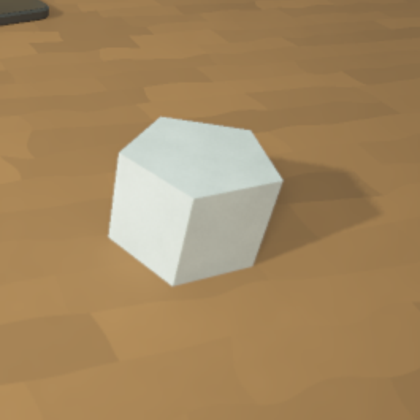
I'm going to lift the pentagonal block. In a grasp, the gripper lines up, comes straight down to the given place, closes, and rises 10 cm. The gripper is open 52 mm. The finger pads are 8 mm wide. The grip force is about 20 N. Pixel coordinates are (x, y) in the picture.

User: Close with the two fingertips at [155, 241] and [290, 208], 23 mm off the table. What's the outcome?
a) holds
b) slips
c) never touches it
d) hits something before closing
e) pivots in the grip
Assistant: a
